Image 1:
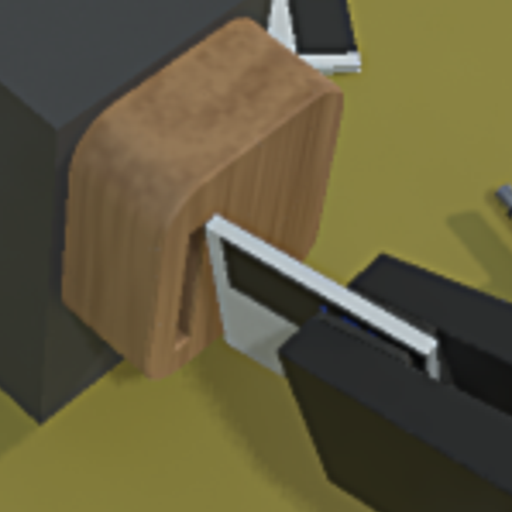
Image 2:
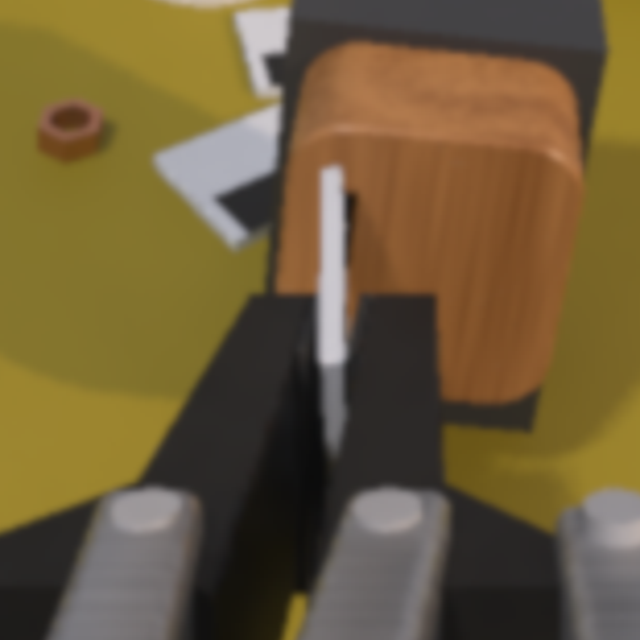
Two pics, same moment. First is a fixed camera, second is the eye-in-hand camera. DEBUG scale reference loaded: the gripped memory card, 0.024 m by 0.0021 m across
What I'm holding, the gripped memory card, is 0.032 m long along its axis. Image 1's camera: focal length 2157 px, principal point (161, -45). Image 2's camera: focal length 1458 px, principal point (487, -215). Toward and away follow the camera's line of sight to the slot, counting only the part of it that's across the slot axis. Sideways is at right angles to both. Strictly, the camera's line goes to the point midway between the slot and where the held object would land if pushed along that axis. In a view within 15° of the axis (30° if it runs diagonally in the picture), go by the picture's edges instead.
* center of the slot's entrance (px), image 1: (190, 288)
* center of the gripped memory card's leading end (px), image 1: (220, 279)
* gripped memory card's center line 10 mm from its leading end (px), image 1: (284, 317)
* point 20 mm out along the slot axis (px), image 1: (307, 387)
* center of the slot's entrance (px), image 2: (335, 276)
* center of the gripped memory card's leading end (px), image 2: (336, 261)
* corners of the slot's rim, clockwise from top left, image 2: (333, 193), (356, 195), (337, 354), (316, 352)
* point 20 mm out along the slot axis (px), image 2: (318, 415)
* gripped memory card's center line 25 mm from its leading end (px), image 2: (337, 418)
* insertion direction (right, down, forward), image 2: [0.00, -0.42, 0.91]
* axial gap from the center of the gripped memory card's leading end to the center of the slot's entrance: 4.5 mm
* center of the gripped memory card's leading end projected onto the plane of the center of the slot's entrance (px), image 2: (339, 233)
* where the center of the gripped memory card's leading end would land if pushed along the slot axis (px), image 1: (194, 257)
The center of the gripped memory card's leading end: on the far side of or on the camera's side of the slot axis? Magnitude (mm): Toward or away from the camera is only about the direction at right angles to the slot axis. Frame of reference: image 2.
camera's side, 6.5 mm
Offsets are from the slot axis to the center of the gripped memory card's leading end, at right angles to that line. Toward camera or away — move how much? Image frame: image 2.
6.5 mm away from the camera.
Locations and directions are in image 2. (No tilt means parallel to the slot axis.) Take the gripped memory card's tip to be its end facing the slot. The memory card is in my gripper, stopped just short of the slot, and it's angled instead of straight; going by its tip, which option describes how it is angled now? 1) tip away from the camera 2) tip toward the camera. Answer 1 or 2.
1
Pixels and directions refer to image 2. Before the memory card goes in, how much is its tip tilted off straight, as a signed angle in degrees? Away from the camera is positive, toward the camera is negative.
+8.8°
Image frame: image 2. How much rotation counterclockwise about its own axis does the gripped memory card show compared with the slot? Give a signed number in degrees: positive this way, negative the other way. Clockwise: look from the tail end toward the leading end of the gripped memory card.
7.6
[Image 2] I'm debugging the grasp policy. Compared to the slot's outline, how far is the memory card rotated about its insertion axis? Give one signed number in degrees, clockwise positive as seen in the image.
-7.6°
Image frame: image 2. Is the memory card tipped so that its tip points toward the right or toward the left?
Its tip points toward the left.
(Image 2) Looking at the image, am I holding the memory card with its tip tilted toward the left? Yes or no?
Yes
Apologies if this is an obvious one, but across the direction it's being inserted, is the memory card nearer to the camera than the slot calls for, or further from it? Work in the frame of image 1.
nearer
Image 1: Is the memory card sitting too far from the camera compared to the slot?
No
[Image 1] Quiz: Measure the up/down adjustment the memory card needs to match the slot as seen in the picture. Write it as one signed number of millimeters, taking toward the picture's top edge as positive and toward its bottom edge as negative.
-3.2 mm
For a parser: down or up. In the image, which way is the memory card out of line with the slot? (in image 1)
up
